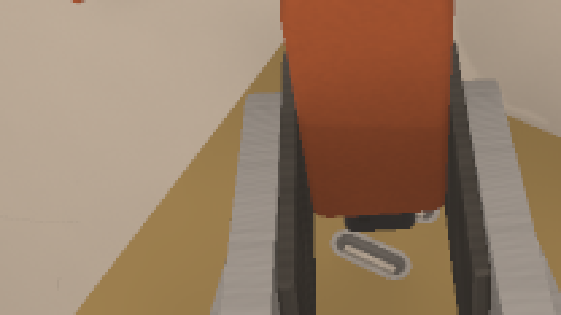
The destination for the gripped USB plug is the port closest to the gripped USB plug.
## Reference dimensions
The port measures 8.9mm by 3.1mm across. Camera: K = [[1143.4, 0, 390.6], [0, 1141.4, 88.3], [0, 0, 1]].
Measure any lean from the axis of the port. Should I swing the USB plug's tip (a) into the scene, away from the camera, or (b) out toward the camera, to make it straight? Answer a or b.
b
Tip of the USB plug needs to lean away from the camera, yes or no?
No
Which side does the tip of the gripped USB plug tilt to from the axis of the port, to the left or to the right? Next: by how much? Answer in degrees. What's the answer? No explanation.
8° right
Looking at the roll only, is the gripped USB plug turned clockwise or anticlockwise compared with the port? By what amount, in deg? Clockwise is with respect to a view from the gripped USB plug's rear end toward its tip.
28° anticlockwise
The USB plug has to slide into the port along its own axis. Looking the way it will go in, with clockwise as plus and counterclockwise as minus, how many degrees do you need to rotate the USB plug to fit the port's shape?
+28°
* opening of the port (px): (370, 254)
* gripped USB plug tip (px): (380, 221)
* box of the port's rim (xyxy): [336, 234, 405, 274]
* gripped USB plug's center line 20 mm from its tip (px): (374, 133)
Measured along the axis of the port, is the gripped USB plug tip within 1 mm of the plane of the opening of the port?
no
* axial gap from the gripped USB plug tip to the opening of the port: 7 mm
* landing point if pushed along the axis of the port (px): (372, 254)
